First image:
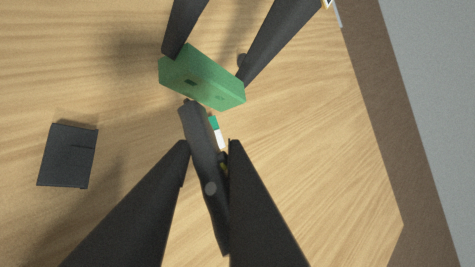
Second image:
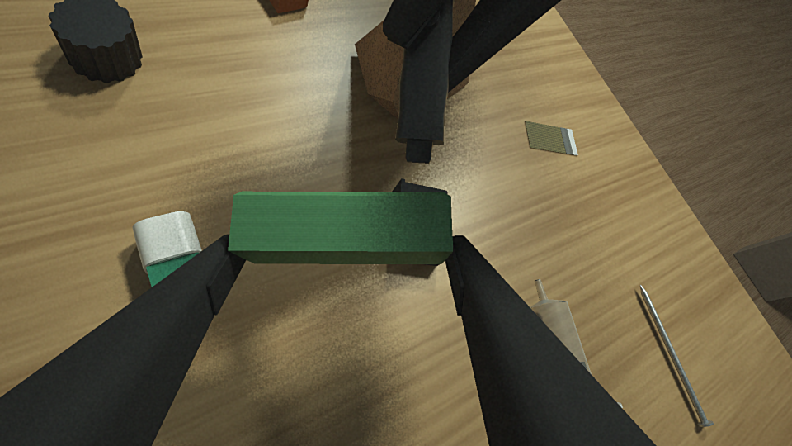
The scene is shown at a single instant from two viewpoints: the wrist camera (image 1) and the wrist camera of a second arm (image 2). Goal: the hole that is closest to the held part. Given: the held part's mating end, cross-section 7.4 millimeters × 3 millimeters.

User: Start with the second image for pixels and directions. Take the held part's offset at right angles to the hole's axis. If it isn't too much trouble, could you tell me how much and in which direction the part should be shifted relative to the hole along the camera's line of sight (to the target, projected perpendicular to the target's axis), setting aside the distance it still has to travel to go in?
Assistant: 1.0 mm toward the camera

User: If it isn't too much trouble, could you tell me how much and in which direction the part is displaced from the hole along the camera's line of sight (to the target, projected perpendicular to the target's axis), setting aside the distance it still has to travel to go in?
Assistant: 1.0 mm away from the camera

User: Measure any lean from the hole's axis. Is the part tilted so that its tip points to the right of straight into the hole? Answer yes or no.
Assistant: no

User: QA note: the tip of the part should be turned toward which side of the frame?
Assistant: Right

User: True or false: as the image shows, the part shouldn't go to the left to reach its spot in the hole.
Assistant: False

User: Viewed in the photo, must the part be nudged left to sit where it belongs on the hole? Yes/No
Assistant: Yes

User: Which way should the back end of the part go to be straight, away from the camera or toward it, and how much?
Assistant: Away from the camera, 17 degrees.

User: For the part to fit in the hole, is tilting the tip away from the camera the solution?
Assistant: No

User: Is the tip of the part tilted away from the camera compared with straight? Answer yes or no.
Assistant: yes
